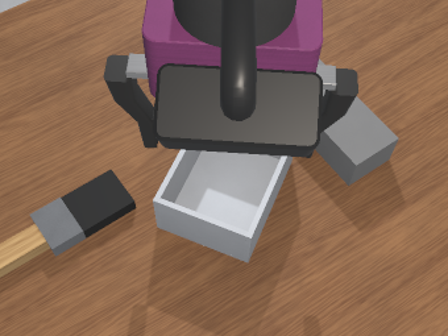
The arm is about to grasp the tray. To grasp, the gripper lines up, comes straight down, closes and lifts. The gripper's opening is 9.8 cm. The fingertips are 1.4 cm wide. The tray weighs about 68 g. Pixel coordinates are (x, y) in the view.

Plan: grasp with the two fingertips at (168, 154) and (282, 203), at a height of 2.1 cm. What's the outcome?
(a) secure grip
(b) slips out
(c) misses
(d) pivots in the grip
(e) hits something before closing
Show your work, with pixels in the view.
Way in: clear.
The fingers overlap it by 2.2 cm from their tips.
Width at the pads: 7.6 cm
Once gripped, the pads press on it head-on.
Weight: about 68 g
Center of mass: (227, 182), 0.1 cm horizontally from the middle of where it's gripped
The pads can hold that.
Answer: a
